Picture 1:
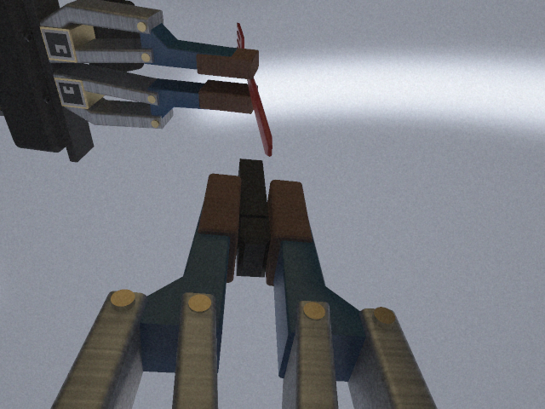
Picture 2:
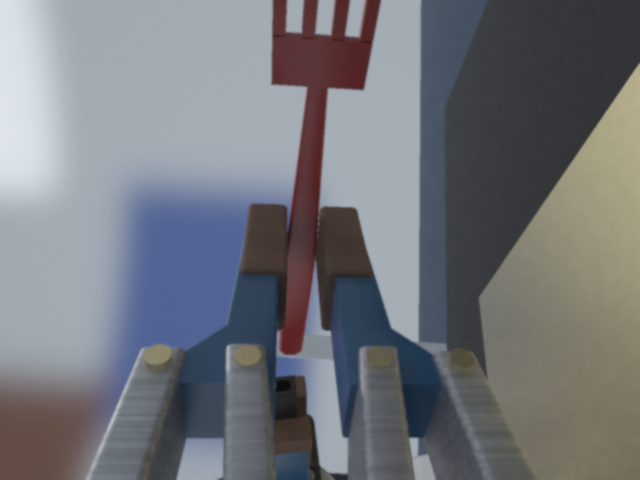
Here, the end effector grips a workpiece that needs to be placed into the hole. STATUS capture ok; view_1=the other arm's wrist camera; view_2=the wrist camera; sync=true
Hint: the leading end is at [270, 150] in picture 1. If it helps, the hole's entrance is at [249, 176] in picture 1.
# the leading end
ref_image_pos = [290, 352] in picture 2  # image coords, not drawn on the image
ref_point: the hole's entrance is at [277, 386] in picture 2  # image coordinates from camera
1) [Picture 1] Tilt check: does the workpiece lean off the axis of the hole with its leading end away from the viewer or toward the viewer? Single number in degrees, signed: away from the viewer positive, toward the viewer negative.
4
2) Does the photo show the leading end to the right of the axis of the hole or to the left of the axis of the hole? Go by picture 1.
Right
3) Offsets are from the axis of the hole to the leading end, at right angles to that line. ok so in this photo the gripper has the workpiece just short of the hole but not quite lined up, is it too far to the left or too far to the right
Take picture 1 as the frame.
too far to the right
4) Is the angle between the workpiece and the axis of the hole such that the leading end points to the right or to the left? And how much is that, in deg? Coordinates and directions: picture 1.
4 degrees right
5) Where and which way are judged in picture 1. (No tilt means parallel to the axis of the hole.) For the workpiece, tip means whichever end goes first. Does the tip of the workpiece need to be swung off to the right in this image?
No.
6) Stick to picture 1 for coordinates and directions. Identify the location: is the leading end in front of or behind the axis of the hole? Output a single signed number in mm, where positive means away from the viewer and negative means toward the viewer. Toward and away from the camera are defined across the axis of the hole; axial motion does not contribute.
-4
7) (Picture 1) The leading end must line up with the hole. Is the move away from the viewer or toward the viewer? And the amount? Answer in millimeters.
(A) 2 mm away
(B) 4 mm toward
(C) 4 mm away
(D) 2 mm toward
C
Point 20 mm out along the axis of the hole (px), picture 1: [248, 152]
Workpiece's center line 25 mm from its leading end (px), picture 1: [262, 122]
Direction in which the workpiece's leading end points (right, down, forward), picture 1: [0.14, 0.60, -0.78]
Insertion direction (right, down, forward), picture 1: [0.07, 0.56, -0.83]
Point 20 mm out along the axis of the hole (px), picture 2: [275, 361]
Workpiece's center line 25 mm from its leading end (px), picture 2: [293, 322]
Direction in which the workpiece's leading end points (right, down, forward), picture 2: [-0.09, 0.62, 0.78]
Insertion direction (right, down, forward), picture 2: [-0.02, 0.68, 0.73]
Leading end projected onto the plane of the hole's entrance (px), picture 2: [290, 366]
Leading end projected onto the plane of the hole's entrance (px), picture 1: [272, 164]
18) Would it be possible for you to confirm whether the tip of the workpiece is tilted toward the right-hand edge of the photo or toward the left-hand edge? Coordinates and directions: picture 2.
It is tilted toward the left-hand edge.
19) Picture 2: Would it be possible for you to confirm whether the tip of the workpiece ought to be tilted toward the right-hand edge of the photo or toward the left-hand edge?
It ought to be tilted toward the right-hand edge.
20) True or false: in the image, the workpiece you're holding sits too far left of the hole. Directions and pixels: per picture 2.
False
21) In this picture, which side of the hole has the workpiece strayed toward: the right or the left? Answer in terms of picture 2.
It has strayed toward the right.
